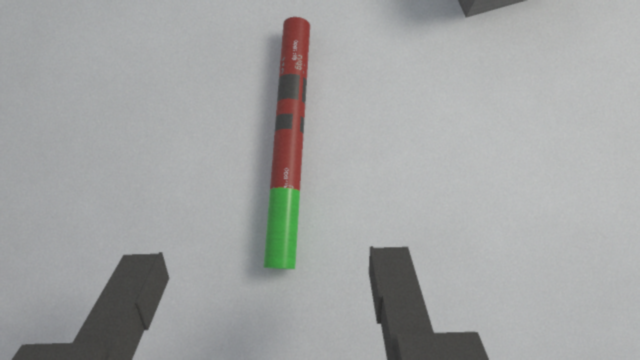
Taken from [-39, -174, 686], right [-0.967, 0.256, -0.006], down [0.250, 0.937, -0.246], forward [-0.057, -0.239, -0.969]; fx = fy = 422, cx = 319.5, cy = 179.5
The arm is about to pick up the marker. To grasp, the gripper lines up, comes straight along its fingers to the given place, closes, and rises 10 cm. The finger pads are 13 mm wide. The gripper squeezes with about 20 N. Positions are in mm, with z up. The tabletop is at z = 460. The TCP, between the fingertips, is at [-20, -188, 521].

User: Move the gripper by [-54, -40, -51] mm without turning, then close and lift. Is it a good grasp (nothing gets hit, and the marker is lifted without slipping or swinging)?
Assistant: No.

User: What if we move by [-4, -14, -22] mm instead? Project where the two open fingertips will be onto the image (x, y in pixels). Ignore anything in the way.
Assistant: [187, 235] and [362, 230]

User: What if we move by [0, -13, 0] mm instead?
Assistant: [160, 232] and [359, 226]

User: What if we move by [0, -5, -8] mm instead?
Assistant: [171, 253] and [363, 248]

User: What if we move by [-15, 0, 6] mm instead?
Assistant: [201, 253] and [410, 247]
